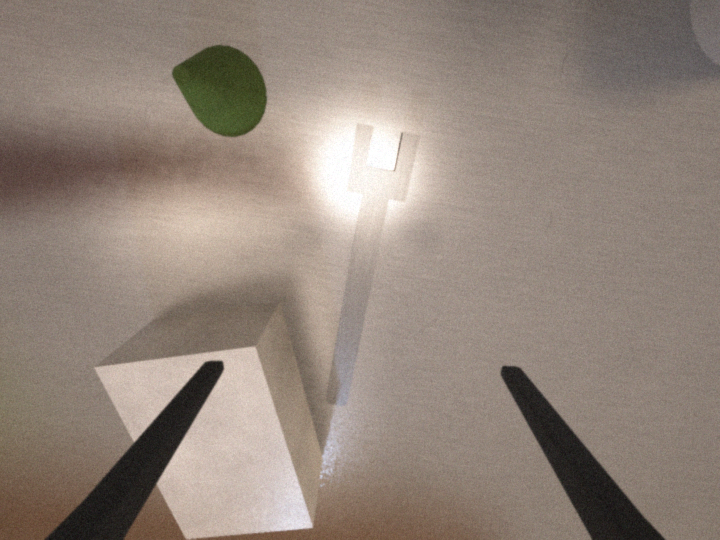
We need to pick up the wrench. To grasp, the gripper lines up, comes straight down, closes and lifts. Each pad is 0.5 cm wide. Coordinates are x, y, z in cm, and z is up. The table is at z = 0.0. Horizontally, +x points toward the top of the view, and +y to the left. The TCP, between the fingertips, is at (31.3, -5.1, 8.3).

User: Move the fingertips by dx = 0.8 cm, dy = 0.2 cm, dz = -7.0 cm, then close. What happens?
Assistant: The fingers miss it, and close on air.

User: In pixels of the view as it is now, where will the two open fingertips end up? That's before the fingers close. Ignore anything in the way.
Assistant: (268, 275) and (450, 278)

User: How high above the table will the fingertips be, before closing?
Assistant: 1.3 cm
